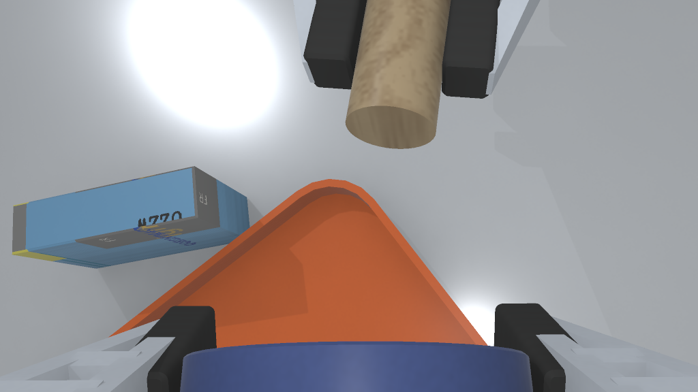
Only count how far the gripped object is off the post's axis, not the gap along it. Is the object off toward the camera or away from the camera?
away from the camera
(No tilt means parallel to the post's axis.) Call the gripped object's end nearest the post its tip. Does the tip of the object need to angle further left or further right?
Further right
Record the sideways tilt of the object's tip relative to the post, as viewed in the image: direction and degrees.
Left, 9°
